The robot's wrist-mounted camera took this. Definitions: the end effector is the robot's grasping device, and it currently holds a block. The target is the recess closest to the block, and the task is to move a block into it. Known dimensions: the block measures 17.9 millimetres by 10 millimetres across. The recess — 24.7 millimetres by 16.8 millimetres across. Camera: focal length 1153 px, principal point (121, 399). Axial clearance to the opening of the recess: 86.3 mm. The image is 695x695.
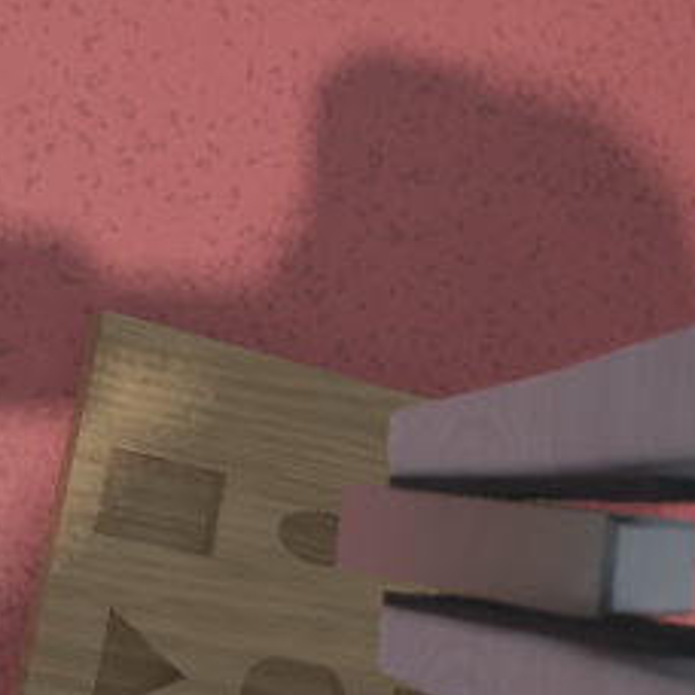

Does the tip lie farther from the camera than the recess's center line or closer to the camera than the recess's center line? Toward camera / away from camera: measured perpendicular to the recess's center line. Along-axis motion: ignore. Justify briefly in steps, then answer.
Tip at (382, 527), recess at (161, 502)
Gap along the axis ≈ 86.3 mm
Pushed straight in, it lands at (142, 509)
Its miss has a component of 19.0 px closer to the camera
Scale that way ≈ 4.86 px/mm
Offset = 19.0 / 4.86 = 3.9 mm
Answer: closer
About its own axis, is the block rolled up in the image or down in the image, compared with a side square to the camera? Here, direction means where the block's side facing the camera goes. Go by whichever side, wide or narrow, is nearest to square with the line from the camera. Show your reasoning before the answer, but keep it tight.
Across its tip, its midline runs from (379, 560) to (385, 494)
Square to the camera, that would run from (378, 560) to (387, 494)
So it's rolled about 4° down in the image
Answer: down
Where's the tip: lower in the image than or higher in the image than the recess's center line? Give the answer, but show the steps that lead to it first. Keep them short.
Tip at (382, 527), recess at (161, 502)
Gap along the axis ≈ 86.3 mm
Pushed straight in, it lands at (142, 509)
Its miss has a component of 7.9 px down in the image
Scale that way ≈ 5.21 px/mm
Offset = 7.9 / 5.21 = 1.5 mm
Answer: lower
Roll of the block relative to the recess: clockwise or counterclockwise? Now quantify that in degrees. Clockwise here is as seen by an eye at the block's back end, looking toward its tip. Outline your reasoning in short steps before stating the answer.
Across its tip, its midline runs from (379, 560) to (385, 494)
Matched to the recess, that would run from (376, 560) to (388, 494)
So it's rolled about 8° counterclockwise
Answer: counterclockwise, 8°
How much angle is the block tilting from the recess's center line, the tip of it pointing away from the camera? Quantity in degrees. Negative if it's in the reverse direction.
-19
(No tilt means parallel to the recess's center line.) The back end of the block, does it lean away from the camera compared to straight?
Yes
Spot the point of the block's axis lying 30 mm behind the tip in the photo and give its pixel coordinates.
(616, 563)
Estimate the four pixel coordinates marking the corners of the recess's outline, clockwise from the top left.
(111, 446), (227, 473), (211, 557), (93, 532)
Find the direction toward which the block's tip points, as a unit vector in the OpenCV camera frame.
[-0.61, -0.03, 0.79]
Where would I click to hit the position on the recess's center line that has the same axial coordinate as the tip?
(410, 516)
